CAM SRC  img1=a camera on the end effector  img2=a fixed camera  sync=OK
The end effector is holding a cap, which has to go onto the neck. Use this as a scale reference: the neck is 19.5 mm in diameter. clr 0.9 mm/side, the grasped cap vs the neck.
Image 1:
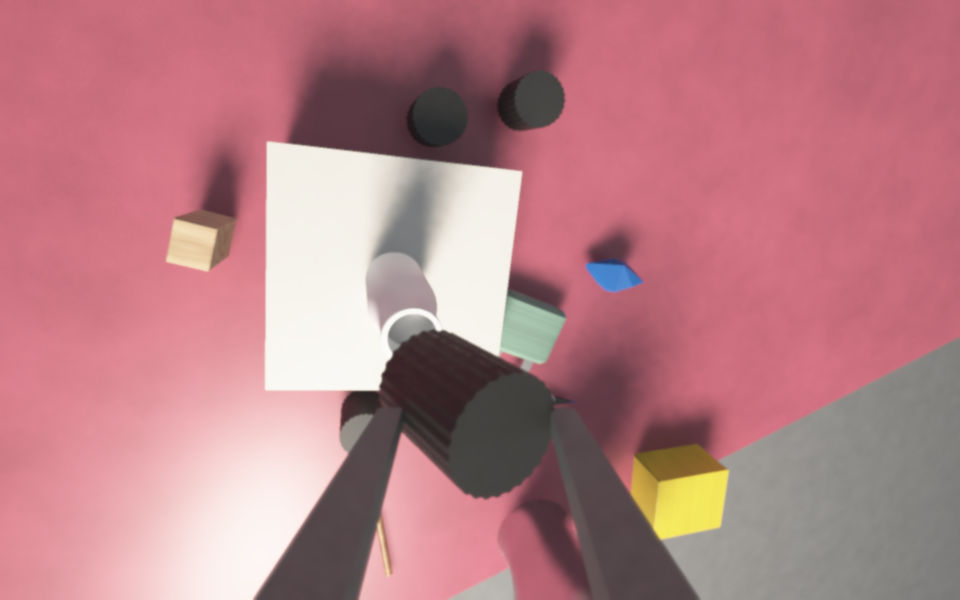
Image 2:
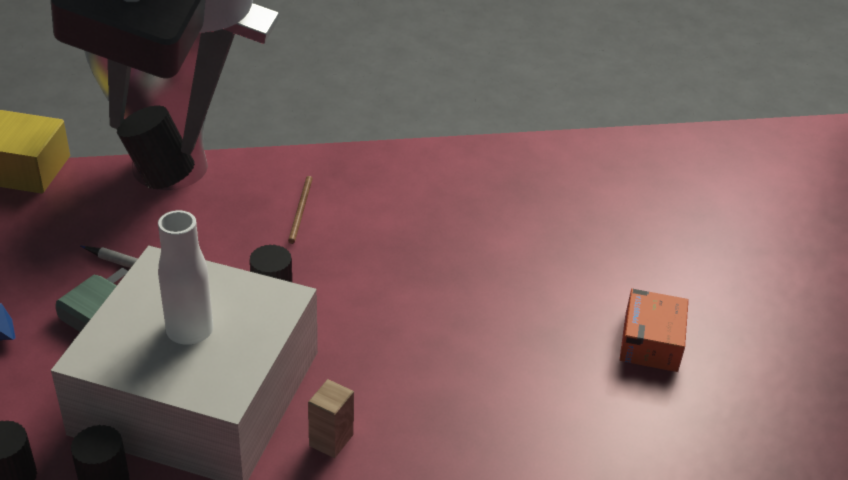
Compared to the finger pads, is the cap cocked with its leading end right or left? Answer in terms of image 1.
left
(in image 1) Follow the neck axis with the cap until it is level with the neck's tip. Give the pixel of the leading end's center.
[413, 336]
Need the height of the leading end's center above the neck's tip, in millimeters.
32.0 mm
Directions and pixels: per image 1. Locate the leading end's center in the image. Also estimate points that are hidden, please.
[428, 380]
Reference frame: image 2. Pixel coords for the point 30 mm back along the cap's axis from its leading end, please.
[143, 123]
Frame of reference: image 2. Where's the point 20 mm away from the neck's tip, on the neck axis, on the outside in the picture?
[173, 191]
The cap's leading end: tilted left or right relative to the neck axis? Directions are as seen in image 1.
left
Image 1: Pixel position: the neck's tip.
[412, 337]
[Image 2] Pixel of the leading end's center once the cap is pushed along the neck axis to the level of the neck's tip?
[176, 222]
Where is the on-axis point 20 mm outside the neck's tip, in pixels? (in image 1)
[421, 362]
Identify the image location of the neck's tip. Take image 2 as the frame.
[176, 221]
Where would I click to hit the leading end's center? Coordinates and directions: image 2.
[170, 172]
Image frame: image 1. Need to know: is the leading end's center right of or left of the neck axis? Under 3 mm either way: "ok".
ok
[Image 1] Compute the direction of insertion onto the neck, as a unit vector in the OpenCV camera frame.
[-0.23, -0.26, 0.94]
